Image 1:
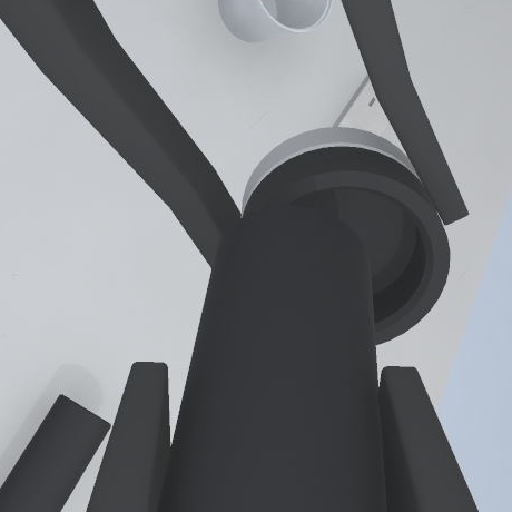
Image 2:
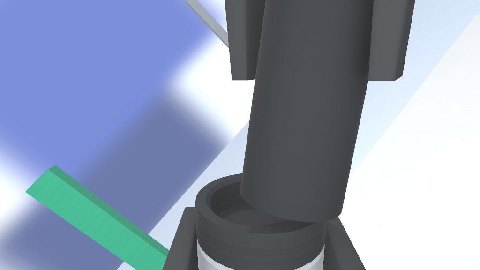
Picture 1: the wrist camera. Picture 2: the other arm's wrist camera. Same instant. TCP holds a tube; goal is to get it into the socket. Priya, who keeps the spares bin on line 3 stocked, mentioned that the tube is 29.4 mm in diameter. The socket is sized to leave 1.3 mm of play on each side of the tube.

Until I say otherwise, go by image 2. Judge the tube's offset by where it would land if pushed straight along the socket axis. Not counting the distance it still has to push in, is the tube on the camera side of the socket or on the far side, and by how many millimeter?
On the camera side, 4.8 mm.
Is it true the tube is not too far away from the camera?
Yes
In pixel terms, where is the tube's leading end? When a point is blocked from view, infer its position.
[289, 197]
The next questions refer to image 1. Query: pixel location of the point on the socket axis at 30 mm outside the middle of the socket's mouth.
[361, 370]
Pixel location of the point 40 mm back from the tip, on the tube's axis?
[277, 449]
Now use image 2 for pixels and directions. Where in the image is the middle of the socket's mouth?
[260, 196]
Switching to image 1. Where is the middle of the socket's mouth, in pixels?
[342, 266]
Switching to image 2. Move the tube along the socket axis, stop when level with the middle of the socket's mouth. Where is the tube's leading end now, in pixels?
[289, 205]
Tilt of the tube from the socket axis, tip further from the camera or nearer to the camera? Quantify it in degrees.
nearer, 5°
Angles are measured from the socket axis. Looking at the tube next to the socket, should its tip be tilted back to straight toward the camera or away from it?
Its tip should be tilted back away from the camera.
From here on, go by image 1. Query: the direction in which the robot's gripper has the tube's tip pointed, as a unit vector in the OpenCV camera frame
[0.12, -0.54, 0.83]
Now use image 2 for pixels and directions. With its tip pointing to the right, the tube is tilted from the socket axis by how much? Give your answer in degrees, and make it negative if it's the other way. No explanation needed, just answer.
-7
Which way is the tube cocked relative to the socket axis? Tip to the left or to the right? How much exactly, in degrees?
left, 7°
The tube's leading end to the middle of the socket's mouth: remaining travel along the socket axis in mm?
2.7 mm
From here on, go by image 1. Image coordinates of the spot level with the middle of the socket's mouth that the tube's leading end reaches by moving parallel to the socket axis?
[290, 261]
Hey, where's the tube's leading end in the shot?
[291, 269]
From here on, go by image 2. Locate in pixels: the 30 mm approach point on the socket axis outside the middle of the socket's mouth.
[262, 101]
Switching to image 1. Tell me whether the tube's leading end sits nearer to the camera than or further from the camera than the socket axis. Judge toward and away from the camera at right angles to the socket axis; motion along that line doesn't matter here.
nearer
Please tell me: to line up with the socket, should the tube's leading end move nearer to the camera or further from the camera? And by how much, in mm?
further, 2.3 mm
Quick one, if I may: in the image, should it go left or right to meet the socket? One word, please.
right
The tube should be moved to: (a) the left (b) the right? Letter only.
b
